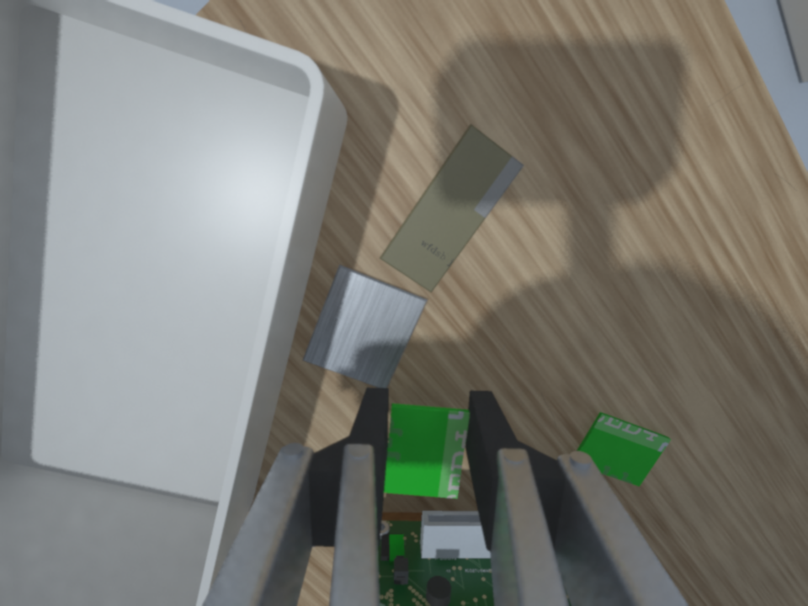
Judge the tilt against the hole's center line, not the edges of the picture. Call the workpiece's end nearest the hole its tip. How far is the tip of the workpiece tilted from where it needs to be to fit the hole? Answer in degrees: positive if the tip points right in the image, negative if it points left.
-2°
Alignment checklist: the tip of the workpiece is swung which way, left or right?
left
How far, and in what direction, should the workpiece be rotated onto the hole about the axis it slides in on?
3 degrees counterclockwise
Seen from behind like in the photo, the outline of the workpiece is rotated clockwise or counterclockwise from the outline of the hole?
clockwise
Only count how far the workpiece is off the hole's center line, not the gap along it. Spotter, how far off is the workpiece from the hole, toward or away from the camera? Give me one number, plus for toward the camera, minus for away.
+5.3 mm
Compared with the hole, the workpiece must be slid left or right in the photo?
Right
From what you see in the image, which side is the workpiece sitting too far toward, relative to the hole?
The left
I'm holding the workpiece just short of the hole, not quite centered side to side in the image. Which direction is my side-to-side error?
Leftward.
